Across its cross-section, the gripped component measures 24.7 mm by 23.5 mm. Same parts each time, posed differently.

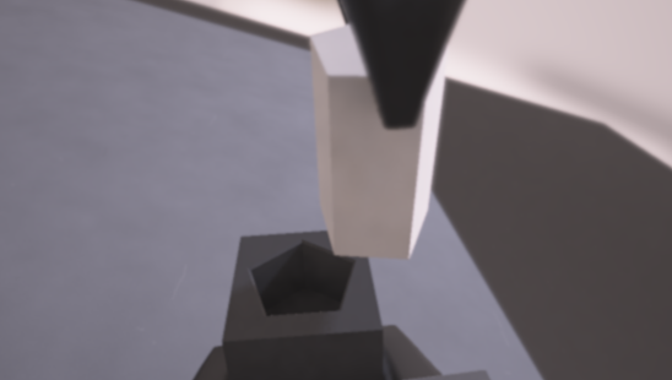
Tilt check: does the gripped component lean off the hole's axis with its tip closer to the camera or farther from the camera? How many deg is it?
farther, 11°
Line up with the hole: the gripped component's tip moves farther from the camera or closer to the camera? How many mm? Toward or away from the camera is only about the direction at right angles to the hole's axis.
closer, 1.4 mm
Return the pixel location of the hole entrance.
(302, 276)
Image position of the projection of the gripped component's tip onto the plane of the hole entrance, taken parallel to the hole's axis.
(372, 269)
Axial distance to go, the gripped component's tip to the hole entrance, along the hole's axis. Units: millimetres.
14.2 mm

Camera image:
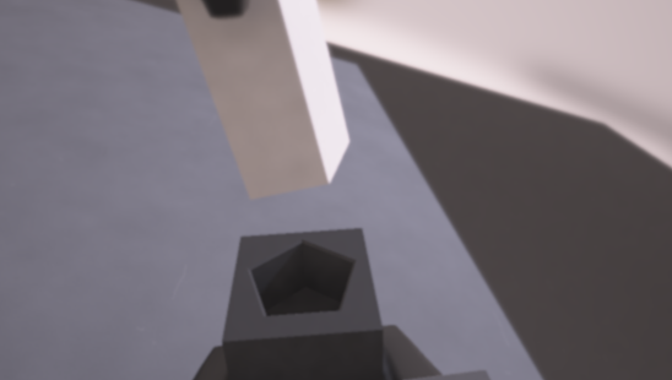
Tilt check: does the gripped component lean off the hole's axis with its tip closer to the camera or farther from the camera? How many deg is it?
farther, 1°
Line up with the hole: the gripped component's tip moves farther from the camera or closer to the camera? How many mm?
farther, 0.1 mm
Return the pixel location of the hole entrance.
(302, 276)
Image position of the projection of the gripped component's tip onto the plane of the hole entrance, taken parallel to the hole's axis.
(302, 276)
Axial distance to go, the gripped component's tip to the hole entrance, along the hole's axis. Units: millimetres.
30.5 mm

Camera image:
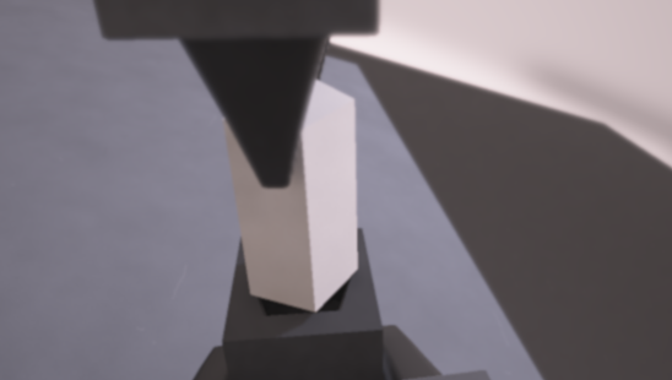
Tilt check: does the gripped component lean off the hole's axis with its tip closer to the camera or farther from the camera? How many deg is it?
farther, 2°
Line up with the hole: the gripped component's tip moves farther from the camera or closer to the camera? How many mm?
farther, 0.2 mm
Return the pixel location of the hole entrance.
(302, 276)
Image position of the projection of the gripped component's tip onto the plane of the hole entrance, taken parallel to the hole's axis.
(302, 277)
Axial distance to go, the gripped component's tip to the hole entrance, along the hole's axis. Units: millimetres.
2.4 mm

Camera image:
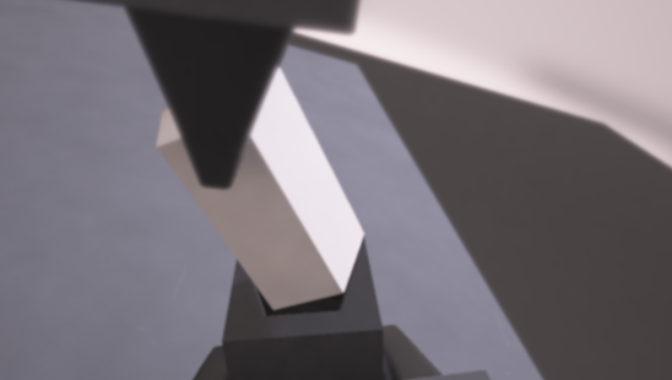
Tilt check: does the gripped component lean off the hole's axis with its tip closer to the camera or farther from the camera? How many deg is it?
farther, 4°
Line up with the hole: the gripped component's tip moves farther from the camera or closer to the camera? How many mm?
farther, 4.8 mm
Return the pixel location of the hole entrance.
(302, 276)
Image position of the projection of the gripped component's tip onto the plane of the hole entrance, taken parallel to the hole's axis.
(313, 290)
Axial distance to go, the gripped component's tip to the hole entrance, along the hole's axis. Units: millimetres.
8.3 mm

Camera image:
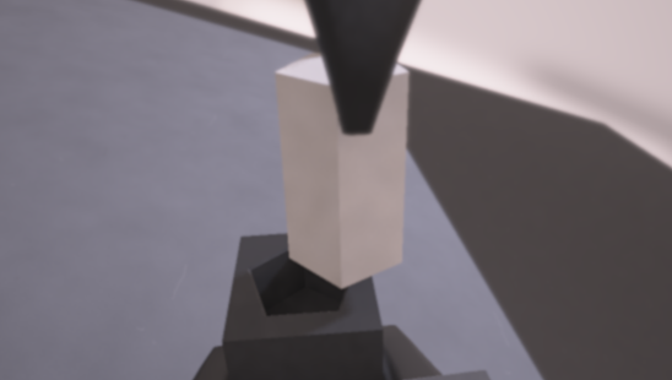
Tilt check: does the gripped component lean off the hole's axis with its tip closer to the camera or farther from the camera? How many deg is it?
closer, 2°
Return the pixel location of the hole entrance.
(302, 276)
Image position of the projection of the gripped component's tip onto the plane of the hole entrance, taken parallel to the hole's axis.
(347, 274)
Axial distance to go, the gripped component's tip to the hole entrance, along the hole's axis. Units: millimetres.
7.6 mm

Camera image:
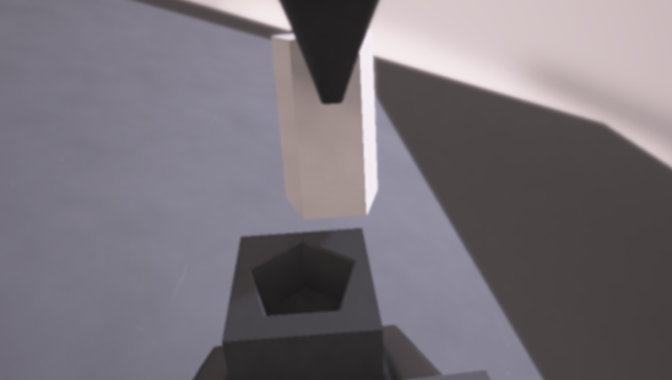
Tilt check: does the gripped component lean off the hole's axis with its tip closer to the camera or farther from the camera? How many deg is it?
closer, 9°
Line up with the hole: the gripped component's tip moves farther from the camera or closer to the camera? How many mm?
closer, 17.9 mm
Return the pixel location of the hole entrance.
(302, 276)
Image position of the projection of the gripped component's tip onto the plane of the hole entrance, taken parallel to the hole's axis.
(333, 227)
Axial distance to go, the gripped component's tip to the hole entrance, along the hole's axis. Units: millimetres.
9.1 mm

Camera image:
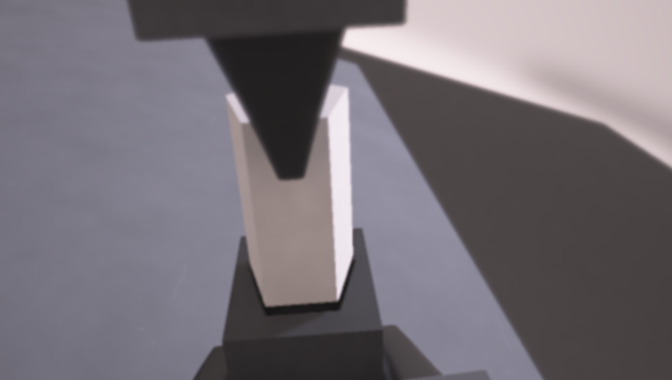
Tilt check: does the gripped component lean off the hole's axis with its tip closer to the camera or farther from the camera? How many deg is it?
0°
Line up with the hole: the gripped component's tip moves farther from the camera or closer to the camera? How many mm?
0.0 mm
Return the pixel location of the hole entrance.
(302, 276)
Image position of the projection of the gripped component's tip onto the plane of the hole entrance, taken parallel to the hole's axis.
(302, 276)
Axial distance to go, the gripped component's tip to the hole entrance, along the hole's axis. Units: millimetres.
2.1 mm

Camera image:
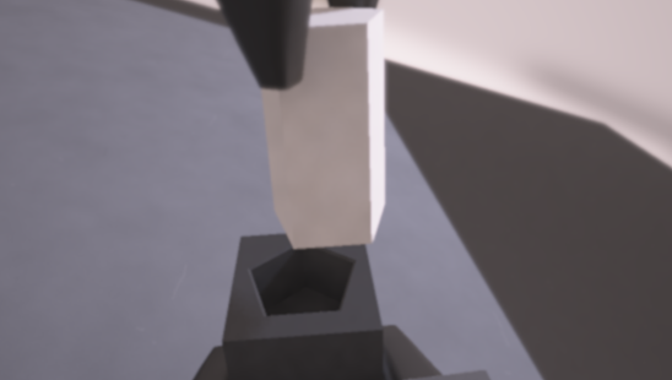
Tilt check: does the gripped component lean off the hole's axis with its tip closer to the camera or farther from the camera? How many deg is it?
closer, 3°
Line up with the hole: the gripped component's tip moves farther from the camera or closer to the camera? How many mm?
farther, 1.8 mm
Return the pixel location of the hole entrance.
(302, 276)
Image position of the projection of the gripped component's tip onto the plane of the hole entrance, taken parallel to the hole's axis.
(333, 279)
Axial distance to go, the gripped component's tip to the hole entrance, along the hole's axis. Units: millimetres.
17.5 mm
